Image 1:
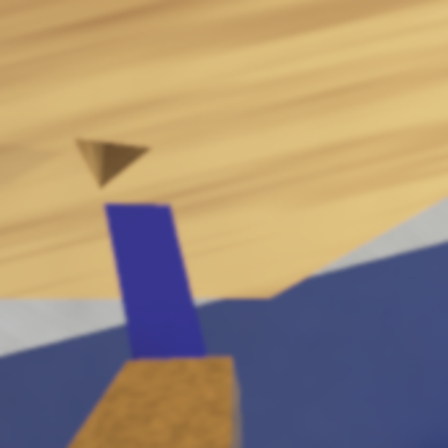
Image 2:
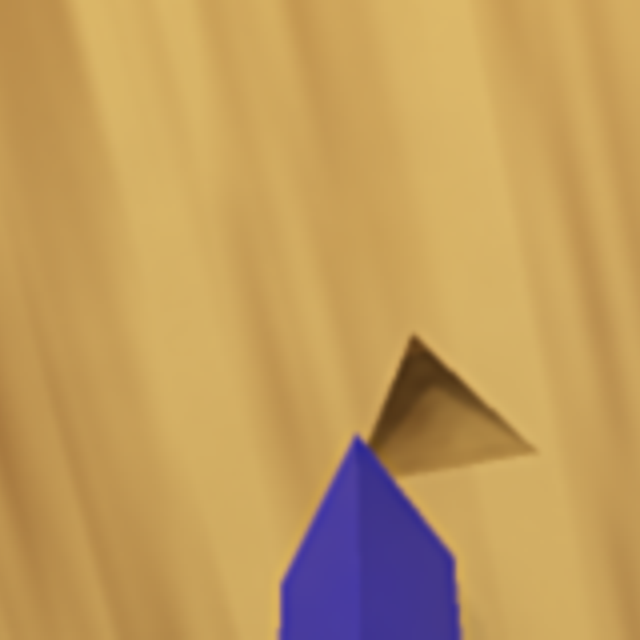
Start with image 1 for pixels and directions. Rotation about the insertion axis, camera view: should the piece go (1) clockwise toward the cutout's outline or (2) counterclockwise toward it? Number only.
2
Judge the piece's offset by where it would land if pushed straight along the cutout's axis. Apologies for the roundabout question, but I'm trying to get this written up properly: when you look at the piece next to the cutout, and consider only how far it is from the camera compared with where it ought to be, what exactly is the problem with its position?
It's too close to the camera
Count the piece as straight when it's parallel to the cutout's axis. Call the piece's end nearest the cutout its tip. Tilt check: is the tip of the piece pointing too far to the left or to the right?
left
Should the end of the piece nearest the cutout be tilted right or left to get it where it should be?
right
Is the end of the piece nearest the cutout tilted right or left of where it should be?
left
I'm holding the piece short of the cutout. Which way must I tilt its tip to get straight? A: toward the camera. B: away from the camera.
B
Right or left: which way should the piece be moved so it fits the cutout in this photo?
left
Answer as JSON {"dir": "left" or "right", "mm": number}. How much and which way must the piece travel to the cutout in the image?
{"dir": "left", "mm": 3}
